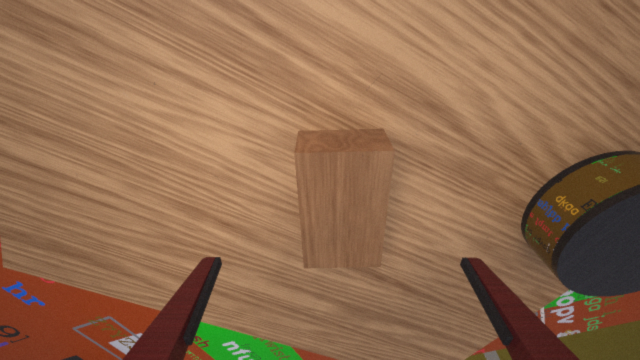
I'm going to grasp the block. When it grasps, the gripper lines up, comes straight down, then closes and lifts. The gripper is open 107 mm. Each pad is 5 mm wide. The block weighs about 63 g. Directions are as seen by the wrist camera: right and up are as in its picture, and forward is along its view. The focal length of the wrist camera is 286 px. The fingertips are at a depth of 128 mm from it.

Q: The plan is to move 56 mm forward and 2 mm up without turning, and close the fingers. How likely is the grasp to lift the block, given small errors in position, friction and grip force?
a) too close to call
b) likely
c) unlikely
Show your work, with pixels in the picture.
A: Open fingertips: (251, 232) and (418, 233)
Their height above the table: 11 mm
Way in: clear.
The fingers overlap it by 17 mm from their tips.
Width at the pads: 47 mm
Once gripped, the pads press on it head-on.
Weight: about 63 g
Center of mass: (341, 202), 27 mm horizontally from the middle of where it's gripped
The pads can hold that.
Answer: b
